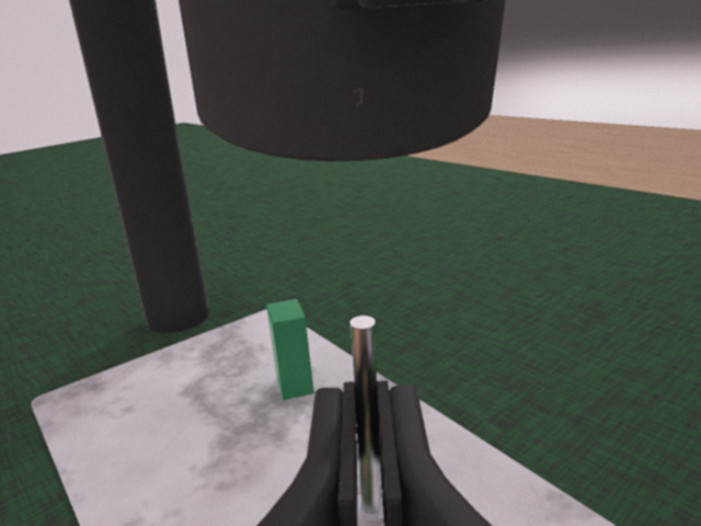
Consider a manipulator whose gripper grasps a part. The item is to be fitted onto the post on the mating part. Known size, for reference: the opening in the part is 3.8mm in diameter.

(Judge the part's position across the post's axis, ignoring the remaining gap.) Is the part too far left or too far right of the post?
left
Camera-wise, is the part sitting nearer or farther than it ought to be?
farther
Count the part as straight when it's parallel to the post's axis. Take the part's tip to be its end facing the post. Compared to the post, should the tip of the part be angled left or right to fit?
Right.
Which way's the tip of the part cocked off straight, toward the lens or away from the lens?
Away
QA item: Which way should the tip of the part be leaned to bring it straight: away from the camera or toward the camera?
The tip should be leaned 11° toward the camera.
